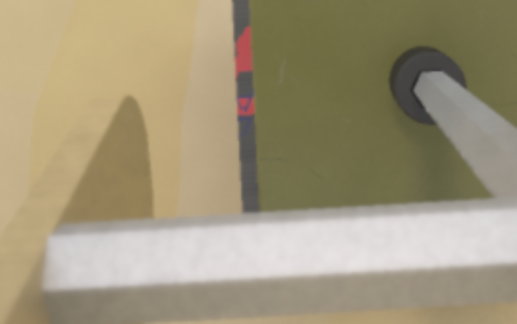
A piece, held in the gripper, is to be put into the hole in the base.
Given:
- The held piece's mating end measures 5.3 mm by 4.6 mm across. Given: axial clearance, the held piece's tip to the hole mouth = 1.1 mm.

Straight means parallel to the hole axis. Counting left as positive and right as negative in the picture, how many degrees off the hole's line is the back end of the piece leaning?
3°
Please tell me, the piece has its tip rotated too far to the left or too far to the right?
Too far to the right.
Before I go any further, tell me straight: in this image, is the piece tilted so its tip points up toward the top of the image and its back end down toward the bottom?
No
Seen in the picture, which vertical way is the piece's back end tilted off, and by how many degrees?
Up, 3°
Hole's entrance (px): (431, 88)
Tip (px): (432, 89)
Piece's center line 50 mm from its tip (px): (493, 150)
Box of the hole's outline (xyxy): [411, 69, 451, 107]
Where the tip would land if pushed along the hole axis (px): (431, 87)
